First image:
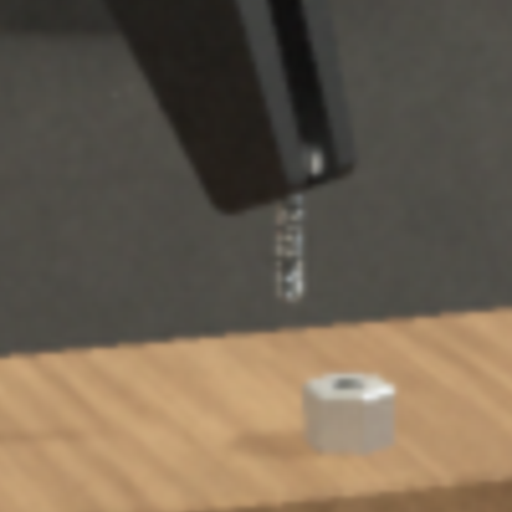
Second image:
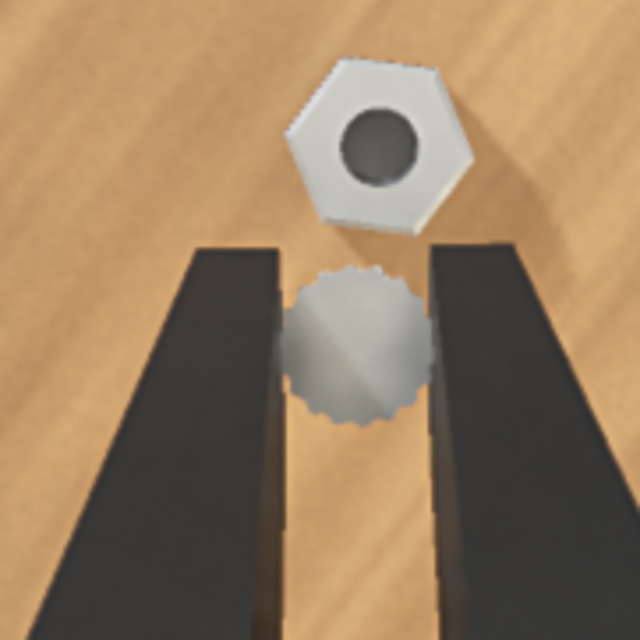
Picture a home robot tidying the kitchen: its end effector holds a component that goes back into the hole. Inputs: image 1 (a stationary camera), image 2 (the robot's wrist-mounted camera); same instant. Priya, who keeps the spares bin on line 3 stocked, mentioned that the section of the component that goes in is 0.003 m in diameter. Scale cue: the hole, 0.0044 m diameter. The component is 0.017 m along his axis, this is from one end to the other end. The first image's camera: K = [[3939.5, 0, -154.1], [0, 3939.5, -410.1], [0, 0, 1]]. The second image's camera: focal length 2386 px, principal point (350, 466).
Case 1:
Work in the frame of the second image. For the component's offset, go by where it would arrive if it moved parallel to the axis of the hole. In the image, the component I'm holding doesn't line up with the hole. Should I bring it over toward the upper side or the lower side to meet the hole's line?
upper

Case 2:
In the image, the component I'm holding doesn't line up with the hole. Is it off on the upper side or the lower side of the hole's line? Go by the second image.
lower

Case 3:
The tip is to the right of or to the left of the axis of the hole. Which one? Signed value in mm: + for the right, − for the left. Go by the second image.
-1.3

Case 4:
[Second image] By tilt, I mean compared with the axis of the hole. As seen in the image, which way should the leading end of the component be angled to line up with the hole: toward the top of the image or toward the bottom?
top

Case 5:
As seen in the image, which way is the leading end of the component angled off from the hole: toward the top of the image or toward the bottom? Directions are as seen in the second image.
bottom
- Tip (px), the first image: (289, 296)
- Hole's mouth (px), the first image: (347, 384)
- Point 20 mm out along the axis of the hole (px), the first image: (342, 212)
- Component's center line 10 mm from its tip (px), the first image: (290, 212)
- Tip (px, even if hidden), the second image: (355, 323)
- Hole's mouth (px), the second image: (379, 147)
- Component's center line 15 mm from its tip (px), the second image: (356, 343)
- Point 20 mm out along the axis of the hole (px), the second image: (384, 165)
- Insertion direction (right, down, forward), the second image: [0.00, -0.17, 0.98]
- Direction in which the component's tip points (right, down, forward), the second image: [0.00, -0.12, 0.99]
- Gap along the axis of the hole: 8.8 mm
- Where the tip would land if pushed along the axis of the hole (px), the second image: (355, 305)
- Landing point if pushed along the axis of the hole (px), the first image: (291, 370)

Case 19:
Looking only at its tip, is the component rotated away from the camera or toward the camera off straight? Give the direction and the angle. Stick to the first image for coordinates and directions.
Away from the camera, 2°

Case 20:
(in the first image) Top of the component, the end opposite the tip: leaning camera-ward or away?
Camera-ward

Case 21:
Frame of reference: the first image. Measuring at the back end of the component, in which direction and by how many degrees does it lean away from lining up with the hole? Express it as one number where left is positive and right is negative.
-2°
